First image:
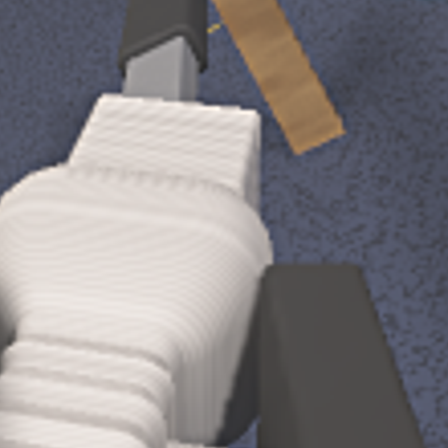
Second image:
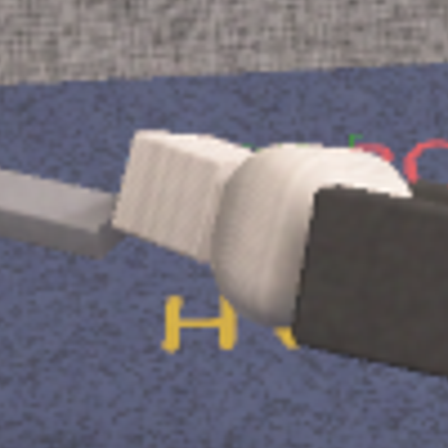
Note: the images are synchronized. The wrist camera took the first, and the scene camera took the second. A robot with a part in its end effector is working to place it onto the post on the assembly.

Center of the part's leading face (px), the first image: x=178, y=155
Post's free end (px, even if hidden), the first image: x=149, y=198
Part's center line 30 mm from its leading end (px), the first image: x=108, y=360
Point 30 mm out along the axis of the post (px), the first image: x=132, y=379
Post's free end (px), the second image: x=115, y=229
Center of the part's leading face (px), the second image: x=161, y=181
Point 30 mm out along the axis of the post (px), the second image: x=333, y=280
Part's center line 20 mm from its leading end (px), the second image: x=290, y=229
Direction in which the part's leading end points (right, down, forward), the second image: [-0.74, -0.29, 0.61]
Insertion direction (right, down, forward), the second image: [-0.85, -0.20, 0.49]
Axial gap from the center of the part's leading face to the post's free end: 3.6 mm
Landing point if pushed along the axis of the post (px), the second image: x=136, y=176
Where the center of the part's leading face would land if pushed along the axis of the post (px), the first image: x=179, y=140
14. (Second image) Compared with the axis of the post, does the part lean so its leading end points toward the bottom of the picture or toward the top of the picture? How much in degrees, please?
Up, 6.5 deg
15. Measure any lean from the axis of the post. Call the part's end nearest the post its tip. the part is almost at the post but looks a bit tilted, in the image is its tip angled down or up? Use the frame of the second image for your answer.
its tip is angled up.
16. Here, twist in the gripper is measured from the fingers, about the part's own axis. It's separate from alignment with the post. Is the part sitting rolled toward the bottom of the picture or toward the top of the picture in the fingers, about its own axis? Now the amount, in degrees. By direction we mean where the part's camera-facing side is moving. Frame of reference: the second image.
Down, 0.7 deg
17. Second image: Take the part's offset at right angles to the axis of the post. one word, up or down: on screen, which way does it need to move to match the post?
down
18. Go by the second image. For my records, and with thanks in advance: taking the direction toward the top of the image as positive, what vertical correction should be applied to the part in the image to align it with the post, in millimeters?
-7.0 mm
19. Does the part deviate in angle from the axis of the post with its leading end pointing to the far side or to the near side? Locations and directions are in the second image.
Far side
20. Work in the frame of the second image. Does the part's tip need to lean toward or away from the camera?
It needs to lean toward the camera.
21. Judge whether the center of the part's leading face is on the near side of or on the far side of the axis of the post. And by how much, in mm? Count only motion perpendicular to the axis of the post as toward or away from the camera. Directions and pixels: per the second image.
Far side, 2.3 mm
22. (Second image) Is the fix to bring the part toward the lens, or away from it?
Toward the lens, 2.3 mm.
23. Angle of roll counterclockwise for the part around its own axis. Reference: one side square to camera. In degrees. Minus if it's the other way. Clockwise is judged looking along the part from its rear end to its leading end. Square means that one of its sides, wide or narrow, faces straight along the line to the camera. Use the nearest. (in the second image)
+10.0
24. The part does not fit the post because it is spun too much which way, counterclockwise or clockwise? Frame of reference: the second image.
clockwise
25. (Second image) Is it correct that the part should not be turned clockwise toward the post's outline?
Yes
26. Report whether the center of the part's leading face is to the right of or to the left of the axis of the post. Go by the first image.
Right
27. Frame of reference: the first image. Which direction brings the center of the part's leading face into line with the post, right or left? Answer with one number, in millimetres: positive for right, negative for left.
-2.6
